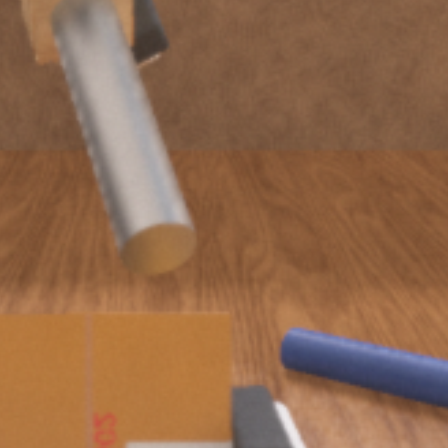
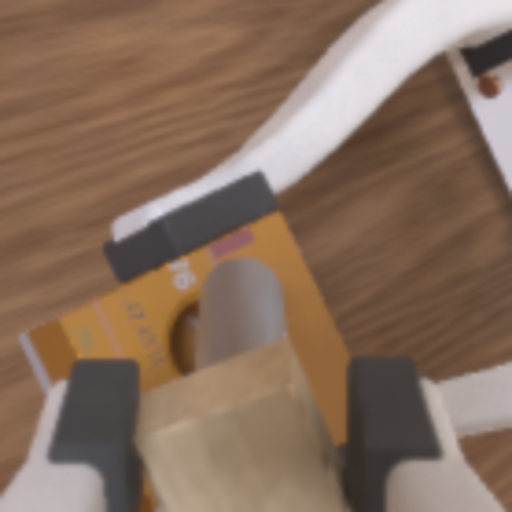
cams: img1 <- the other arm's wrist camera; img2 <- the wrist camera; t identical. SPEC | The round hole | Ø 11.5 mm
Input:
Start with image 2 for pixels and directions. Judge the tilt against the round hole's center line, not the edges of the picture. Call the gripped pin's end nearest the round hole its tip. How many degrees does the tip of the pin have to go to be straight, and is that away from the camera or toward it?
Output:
30°, toward the camera

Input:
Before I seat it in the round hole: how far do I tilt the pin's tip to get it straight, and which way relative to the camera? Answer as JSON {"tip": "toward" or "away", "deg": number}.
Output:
{"tip": "toward", "deg": 30}

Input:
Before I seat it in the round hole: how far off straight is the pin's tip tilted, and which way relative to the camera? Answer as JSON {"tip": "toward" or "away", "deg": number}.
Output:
{"tip": "away", "deg": 30}

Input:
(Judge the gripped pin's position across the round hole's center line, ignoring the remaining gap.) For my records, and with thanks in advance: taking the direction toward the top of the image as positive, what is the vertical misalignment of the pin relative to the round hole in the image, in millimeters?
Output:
+4 mm

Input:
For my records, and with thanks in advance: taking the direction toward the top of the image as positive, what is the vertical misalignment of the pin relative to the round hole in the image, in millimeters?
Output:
+4 mm

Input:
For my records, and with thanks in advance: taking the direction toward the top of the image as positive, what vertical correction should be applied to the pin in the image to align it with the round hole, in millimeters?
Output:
-4 mm

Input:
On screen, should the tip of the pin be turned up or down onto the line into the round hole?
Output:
down

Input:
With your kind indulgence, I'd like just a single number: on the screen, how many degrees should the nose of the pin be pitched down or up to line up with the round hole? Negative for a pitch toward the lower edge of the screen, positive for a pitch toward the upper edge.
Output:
-17°

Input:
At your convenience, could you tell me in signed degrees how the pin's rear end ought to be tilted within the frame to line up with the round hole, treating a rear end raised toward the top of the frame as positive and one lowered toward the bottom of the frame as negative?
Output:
+17°
